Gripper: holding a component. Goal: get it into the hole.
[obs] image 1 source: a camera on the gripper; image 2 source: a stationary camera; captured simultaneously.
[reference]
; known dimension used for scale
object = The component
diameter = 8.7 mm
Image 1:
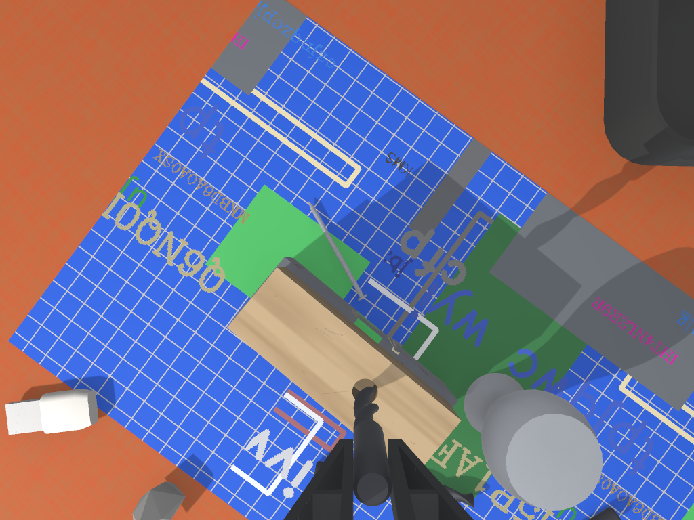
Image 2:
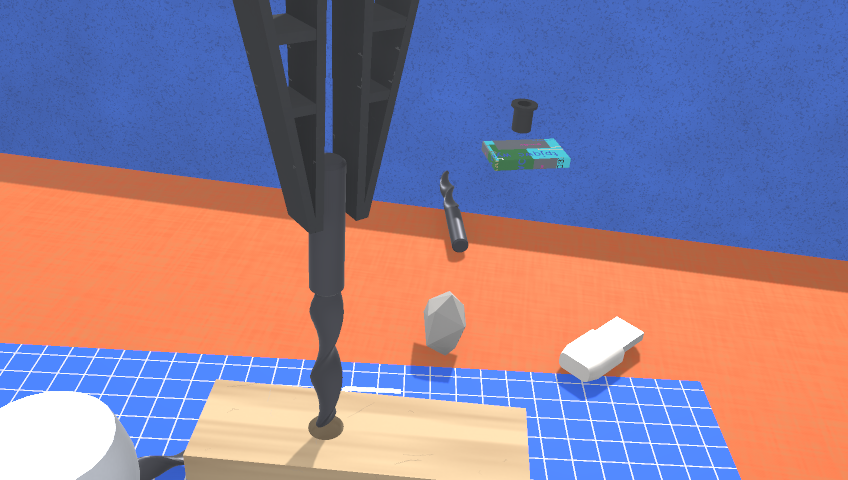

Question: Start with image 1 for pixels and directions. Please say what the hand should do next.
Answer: It's lined up and straight, so slide it straight in.
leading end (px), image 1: (365, 394)
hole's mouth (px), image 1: (365, 391)
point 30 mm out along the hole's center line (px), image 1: (367, 415)
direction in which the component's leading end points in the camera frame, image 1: [0.01, 0.00, 1.00]
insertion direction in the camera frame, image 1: [0.00, 0.01, 1.00]
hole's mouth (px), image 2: (326, 426)
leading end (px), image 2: (326, 417)
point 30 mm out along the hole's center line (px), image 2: (325, 343)
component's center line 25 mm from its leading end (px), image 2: (326, 346)
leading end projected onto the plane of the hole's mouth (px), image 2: (326, 426)
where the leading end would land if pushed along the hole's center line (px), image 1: (364, 391)
